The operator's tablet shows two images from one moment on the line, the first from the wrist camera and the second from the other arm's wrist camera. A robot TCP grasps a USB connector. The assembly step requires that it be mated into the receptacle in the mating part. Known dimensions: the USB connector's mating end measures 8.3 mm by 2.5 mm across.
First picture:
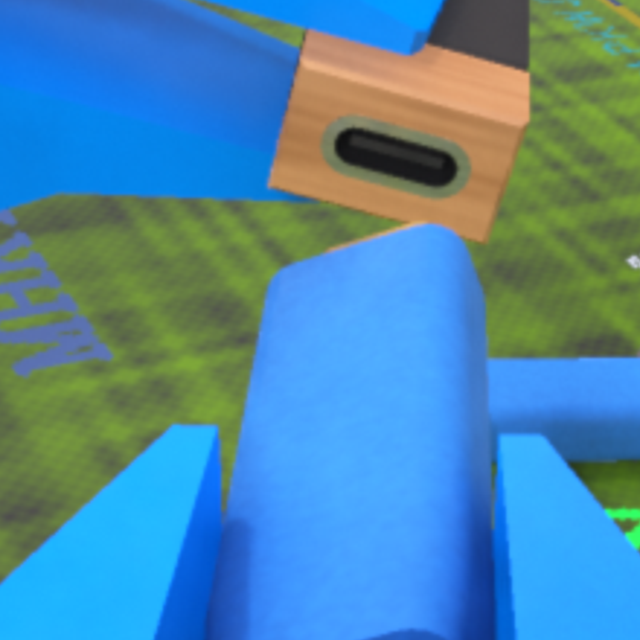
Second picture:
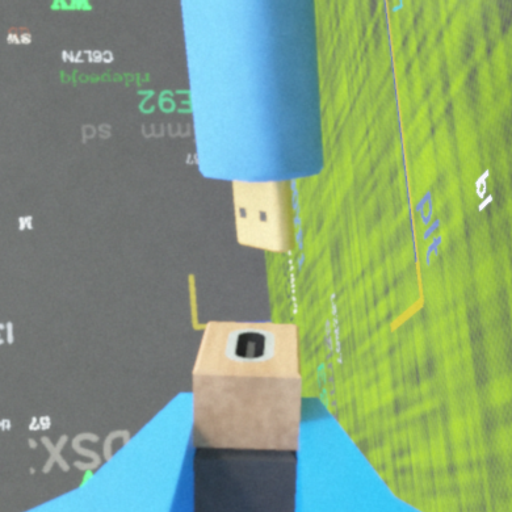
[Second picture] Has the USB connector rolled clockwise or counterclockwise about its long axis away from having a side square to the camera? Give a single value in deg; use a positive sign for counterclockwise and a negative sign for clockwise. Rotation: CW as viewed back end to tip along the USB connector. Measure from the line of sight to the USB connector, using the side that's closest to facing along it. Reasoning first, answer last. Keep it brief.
Across its tip, its midline runs from [255, 248] to [276, 244]
Square to the camera, that would run from [253, 247] to [279, 245]
So it's rolled about 32° counterclockwise
So: +32
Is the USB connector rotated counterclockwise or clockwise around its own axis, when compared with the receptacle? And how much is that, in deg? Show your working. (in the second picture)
Across its tip, its midline runs from [255, 248] to [276, 244]
Matched to the receptacle, that would run from [253, 247] to [279, 245]
So it's rolled about 35° counterclockwise
So: 35° counterclockwise
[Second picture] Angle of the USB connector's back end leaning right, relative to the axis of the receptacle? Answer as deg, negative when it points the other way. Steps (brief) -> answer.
Tip at [266, 246]
20 mm back along its center line: [248, 27]
If it were straight, that would be at [272, 27]
The difference has a component of 23.9 px left
At about 11.05 px/mm, that's 23.9 / 11.05 = 2.2 mm
Its back end leans asin(2.2 / 20) = 6° that way, so its tip points right
So: -6
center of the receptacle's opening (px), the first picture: [396, 157]
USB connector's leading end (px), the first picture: [379, 249]
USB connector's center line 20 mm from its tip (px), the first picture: [368, 399]
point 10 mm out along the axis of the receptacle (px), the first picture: [386, 229]
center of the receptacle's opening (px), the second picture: [250, 345]
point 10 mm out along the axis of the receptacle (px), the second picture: [252, 249]
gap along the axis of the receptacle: 10.4 mm
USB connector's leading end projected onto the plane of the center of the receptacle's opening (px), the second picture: [263, 345]
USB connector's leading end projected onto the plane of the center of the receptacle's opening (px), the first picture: [389, 173]
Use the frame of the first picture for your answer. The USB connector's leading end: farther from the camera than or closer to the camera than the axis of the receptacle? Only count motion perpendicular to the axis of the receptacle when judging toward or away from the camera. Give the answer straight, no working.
farther
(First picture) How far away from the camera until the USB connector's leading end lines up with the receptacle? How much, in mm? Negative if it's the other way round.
-1.3
